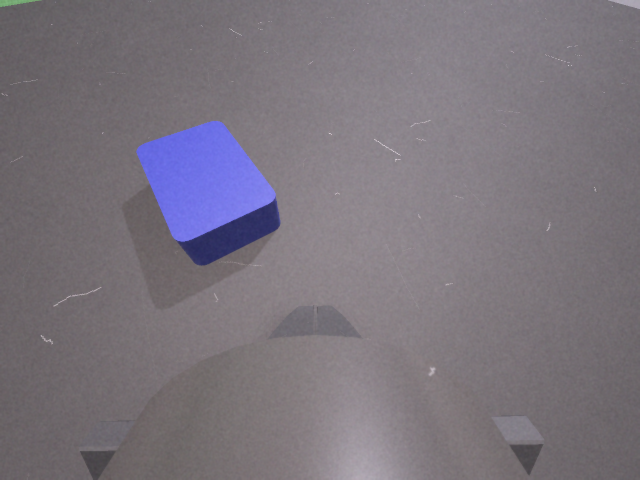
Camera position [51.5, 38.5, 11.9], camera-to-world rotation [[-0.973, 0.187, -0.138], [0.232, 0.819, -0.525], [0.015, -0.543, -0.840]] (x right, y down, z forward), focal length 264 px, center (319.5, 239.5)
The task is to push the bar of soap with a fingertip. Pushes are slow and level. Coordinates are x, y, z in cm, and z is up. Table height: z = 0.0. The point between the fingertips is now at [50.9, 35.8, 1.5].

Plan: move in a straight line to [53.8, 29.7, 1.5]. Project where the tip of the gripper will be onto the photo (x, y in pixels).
[230, 216]

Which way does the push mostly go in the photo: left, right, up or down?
up

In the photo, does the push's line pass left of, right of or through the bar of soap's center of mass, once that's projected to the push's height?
Through it

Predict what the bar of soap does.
It slides along with almost no turn.

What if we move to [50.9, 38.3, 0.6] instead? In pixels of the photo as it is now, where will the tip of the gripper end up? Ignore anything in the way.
[330, 397]

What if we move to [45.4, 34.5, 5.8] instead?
[479, 203]
